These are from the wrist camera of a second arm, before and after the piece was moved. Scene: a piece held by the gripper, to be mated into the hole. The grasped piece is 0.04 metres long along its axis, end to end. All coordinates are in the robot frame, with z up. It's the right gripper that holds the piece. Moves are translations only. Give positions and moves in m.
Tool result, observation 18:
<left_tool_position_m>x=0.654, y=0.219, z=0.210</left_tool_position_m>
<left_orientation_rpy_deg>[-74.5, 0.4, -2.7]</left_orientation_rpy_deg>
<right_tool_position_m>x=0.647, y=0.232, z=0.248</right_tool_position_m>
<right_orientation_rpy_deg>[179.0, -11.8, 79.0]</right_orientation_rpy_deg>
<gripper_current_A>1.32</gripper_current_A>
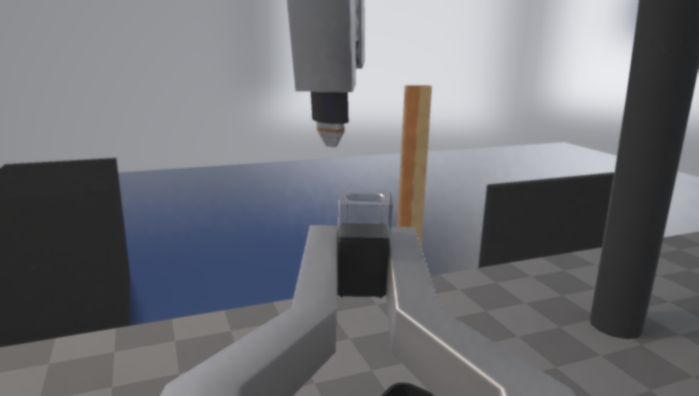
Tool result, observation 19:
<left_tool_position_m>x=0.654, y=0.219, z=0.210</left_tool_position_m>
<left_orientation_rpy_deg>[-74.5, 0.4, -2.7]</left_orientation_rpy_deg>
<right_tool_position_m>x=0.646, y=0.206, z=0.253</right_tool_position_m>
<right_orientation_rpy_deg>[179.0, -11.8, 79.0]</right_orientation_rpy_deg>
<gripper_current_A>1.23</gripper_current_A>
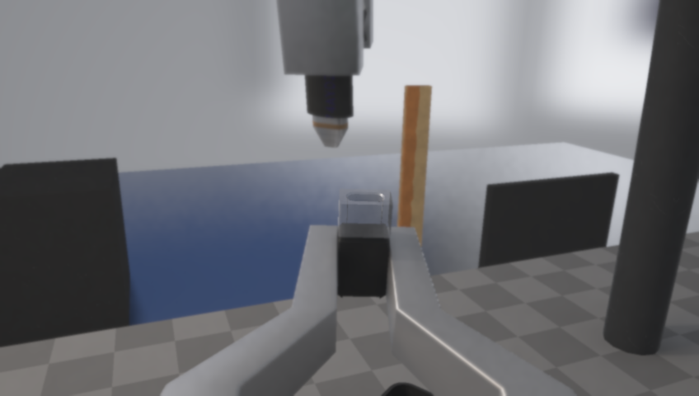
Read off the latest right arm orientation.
[179.0, -11.8, 79.0]

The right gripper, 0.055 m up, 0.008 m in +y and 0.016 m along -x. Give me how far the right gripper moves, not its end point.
x=-0.016, y=0.008, z=0.055
